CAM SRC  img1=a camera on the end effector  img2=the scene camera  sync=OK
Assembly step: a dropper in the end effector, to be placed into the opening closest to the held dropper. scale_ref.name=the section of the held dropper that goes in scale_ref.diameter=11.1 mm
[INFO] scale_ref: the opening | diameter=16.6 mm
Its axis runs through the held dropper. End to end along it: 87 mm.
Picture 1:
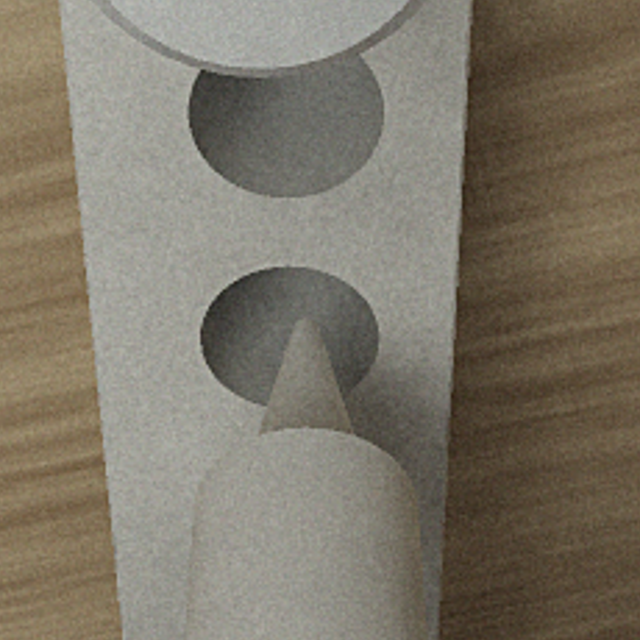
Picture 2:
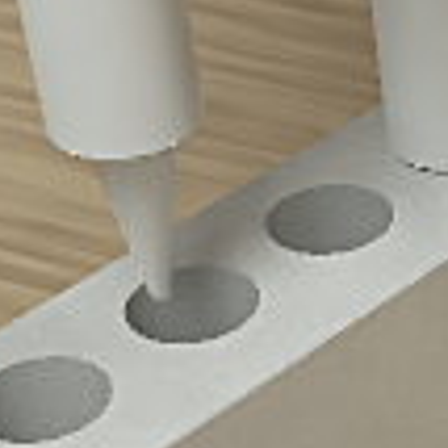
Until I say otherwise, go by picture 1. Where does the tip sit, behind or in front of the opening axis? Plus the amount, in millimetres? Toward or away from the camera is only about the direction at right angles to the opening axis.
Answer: 3.3 mm in front
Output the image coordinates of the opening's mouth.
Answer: (289,339)
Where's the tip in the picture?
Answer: (306,328)
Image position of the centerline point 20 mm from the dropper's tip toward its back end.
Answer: (306,475)
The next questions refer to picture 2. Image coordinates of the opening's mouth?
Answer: (192,304)
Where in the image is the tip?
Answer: (160,294)
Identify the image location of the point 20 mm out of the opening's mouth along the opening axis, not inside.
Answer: (166,163)
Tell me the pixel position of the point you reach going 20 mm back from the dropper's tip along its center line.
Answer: (132,152)
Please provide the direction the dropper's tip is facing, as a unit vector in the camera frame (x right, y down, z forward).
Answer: [0.02, 0.76, 0.64]
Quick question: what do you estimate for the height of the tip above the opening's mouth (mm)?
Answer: 2.6
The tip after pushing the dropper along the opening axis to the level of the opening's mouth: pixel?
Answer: (164,312)
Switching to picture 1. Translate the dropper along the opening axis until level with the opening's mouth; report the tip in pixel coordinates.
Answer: (306,311)
